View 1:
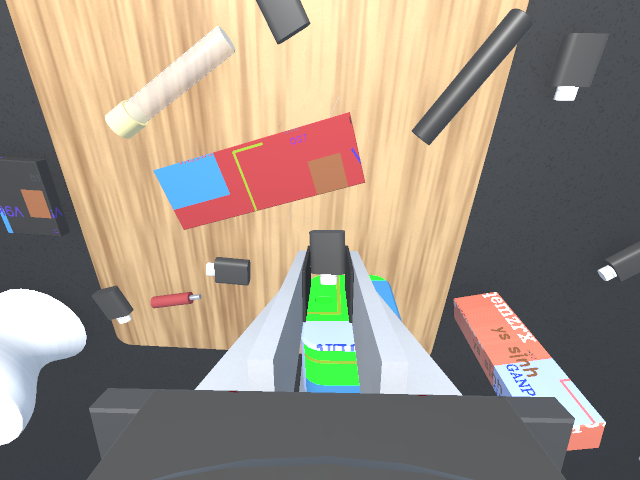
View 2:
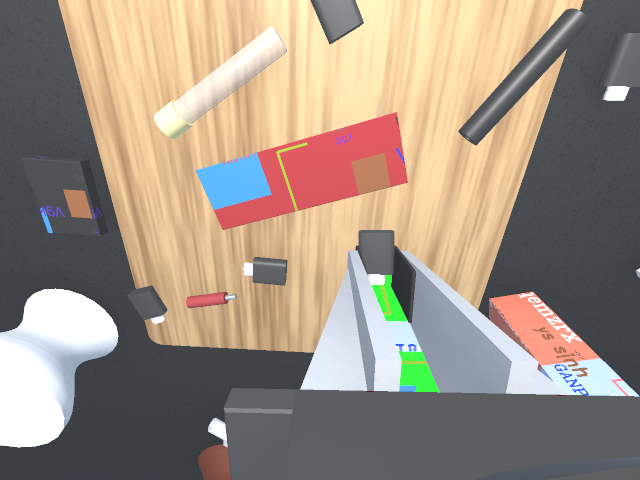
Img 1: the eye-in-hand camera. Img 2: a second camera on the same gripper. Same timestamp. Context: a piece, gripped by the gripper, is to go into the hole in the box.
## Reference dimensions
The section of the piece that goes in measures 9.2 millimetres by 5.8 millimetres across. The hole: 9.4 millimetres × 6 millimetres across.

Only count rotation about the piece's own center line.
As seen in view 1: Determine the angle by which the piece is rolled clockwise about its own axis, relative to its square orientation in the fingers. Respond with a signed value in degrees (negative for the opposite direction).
10
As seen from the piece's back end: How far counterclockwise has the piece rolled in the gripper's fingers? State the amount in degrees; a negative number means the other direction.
-10
